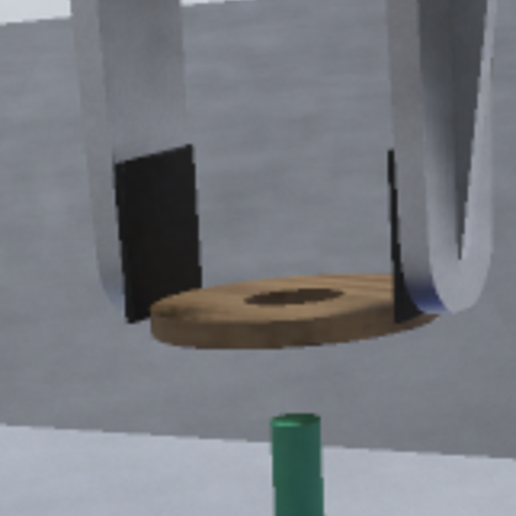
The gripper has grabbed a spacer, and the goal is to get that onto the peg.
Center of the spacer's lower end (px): (294, 323)
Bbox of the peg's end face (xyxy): [269, 412, 320, 426]
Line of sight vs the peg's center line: 75°
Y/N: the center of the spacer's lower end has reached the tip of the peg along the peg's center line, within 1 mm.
No
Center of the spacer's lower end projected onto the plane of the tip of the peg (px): (299, 421)
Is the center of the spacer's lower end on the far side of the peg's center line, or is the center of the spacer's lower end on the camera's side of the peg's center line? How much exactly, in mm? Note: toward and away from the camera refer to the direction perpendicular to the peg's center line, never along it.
Camera's side, 2 mm
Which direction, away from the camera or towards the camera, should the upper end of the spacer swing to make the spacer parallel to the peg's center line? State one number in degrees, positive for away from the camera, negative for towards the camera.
-4
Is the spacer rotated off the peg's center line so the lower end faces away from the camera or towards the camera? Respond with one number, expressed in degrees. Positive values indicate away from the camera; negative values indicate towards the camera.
-4
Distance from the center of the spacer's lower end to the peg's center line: 2 mm
